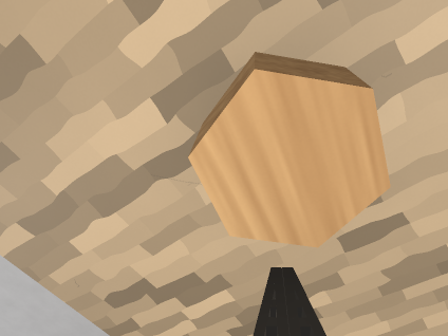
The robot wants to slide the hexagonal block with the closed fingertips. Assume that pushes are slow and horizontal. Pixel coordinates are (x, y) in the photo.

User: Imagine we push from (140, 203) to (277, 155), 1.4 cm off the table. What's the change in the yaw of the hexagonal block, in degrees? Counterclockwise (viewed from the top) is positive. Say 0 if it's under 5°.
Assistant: 0

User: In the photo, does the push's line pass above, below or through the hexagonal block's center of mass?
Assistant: Through it

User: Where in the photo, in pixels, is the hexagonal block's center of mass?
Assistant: (287, 151)

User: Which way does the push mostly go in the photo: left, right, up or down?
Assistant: right
